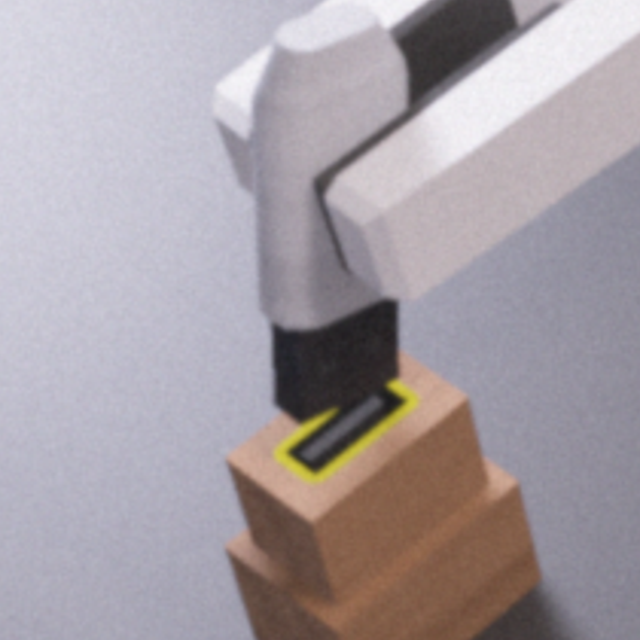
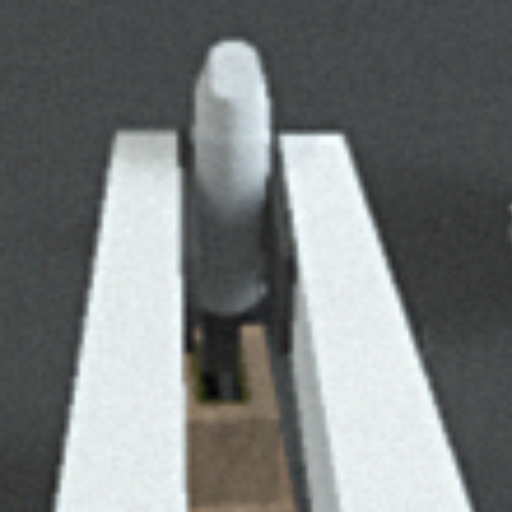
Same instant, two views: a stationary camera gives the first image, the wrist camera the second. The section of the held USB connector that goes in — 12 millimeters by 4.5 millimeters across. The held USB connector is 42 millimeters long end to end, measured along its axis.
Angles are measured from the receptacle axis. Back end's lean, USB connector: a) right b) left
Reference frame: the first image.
a

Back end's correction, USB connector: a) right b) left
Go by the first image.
b

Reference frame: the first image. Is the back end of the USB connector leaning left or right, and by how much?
Right, 11°

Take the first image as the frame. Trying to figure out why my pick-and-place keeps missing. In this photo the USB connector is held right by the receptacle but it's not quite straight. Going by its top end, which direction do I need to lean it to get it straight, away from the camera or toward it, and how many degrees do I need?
Toward the camera, 8°

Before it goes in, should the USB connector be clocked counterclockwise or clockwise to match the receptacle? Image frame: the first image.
counterclockwise

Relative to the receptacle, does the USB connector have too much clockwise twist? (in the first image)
Yes.
